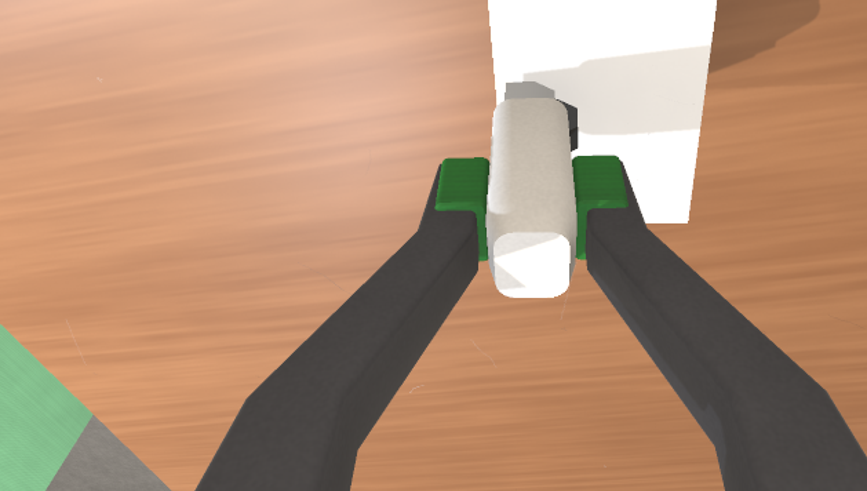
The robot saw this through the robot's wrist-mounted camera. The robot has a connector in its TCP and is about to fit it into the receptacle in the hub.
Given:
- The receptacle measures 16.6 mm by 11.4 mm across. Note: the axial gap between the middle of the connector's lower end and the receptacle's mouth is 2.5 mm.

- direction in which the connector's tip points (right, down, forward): [0.01, -0.61, 0.79]
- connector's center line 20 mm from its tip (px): x=530, y=163
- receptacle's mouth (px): x=554, y=129

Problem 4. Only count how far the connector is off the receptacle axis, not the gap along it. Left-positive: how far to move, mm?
-5.8 mm
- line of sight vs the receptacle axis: 34°
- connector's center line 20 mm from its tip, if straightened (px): x=525, y=163
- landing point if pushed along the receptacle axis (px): x=531, y=106

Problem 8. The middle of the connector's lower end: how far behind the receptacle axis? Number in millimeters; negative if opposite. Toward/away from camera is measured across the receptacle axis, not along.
-6.0

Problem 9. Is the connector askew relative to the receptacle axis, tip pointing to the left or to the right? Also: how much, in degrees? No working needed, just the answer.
3° left

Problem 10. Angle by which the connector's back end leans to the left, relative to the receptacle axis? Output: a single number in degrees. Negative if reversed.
-3
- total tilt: 3°
